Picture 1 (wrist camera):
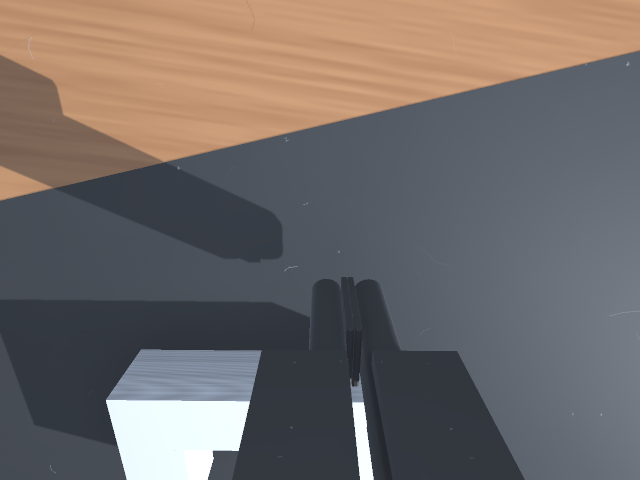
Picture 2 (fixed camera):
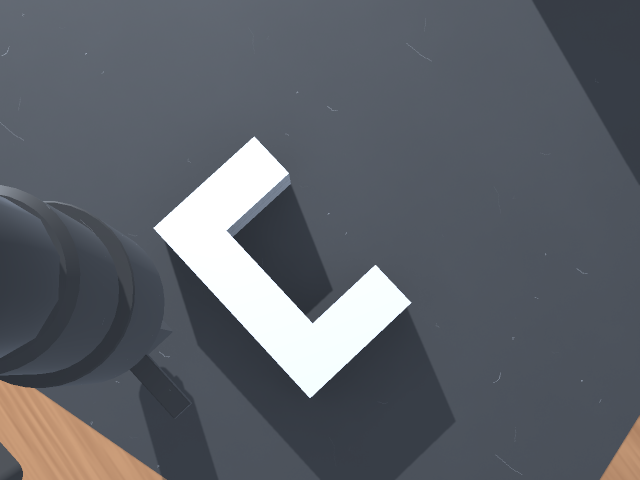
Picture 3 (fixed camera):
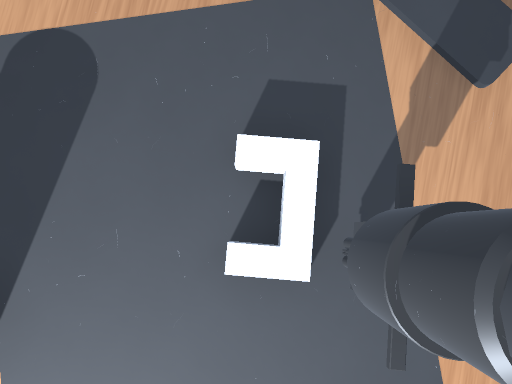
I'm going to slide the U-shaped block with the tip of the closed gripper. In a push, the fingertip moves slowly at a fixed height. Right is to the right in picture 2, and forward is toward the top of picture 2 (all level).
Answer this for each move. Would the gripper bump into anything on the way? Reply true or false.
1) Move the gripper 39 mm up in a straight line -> false
